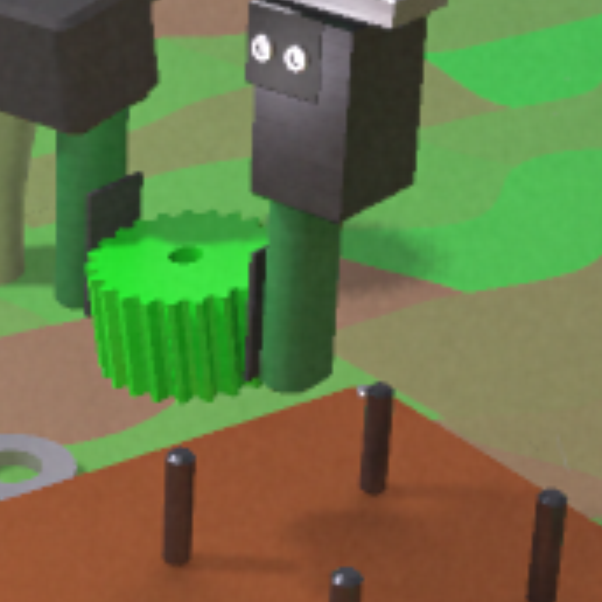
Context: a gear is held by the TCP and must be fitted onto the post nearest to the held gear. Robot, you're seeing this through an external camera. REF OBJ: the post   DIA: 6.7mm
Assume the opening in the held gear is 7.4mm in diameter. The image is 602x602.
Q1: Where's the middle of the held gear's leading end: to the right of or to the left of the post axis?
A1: right

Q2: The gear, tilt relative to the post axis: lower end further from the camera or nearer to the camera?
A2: further

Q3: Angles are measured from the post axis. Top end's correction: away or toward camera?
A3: away
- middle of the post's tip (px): (180, 452)
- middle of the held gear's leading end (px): (196, 351)
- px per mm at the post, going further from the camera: 2.3
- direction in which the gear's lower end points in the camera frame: [0.09, 0.89, 0.45]
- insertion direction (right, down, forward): [-0.04, 0.92, 0.40]
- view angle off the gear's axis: 60°

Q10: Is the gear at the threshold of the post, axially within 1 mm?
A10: no
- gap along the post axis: 25.2 mm
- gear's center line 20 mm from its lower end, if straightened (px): (200, 266)
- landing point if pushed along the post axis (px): (192, 454)
